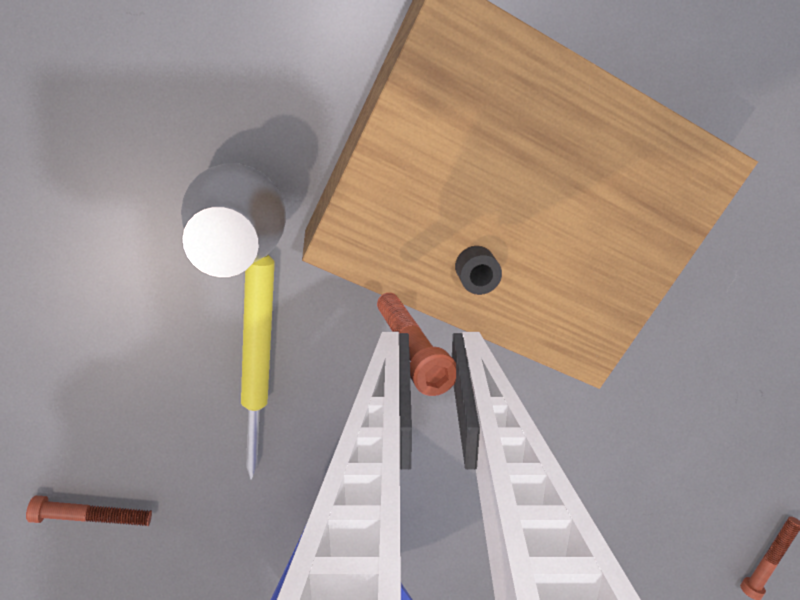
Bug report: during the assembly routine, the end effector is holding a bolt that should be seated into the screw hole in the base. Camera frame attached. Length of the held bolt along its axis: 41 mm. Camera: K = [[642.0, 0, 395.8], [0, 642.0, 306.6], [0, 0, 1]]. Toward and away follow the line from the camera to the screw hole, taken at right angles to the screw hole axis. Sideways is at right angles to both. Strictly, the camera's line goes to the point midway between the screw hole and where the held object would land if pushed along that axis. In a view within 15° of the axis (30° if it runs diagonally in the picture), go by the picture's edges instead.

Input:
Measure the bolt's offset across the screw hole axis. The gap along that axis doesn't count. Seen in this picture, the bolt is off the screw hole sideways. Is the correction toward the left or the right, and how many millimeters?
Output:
Toward the right, 25.4 mm
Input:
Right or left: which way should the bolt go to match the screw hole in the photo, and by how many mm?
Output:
Right, 25.4 mm
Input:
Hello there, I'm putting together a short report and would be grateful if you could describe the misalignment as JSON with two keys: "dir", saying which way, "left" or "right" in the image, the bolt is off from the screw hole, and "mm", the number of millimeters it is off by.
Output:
{"dir": "left", "mm": 25.4}
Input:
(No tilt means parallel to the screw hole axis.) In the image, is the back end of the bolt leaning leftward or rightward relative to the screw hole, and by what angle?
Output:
Rightward, 9°
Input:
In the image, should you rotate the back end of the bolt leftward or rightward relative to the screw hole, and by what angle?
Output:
Leftward, 9°
